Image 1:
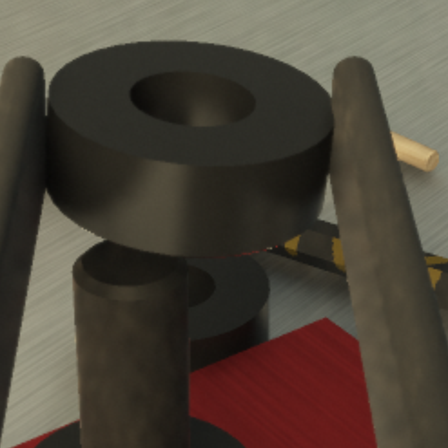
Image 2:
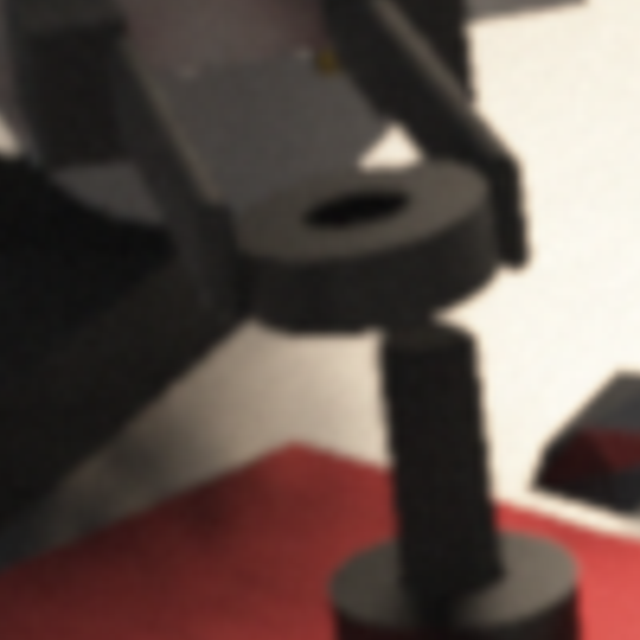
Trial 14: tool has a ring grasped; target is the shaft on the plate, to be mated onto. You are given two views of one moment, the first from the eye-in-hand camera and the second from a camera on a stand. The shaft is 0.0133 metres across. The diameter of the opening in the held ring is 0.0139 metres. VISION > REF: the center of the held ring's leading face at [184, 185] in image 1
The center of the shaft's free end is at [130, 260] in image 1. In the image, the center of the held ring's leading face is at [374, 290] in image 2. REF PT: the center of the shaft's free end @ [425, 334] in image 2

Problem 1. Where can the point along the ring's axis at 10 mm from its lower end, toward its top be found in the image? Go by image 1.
[191, 106]
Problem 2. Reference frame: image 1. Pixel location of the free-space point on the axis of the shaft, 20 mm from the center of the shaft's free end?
[125, 101]
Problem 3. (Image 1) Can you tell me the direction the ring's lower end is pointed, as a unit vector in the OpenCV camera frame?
[-0.08, 0.89, 0.45]
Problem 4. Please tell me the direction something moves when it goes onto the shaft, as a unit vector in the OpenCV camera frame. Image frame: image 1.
[0.01, 0.89, 0.45]
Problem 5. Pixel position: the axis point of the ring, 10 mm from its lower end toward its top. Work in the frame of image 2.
[358, 216]
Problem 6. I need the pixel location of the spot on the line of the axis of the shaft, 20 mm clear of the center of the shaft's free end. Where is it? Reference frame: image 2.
[409, 185]
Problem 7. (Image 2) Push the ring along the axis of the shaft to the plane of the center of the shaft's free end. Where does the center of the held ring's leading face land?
[381, 350]
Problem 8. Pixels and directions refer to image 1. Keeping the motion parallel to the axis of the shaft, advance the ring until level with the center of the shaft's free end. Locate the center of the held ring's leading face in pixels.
[185, 246]
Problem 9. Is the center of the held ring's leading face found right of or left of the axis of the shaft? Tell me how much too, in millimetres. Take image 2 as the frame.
left, 6 mm
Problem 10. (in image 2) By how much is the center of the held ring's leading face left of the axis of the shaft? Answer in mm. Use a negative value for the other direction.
6
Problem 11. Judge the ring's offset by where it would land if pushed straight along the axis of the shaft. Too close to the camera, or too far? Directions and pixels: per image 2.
Too close.
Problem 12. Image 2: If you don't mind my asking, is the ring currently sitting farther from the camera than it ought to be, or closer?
closer
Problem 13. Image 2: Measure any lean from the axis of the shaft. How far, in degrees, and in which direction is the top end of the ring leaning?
5° to the left
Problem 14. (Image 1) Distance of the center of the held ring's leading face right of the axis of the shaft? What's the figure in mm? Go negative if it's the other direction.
6
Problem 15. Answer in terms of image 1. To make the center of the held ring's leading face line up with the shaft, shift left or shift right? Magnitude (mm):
left, 6 mm
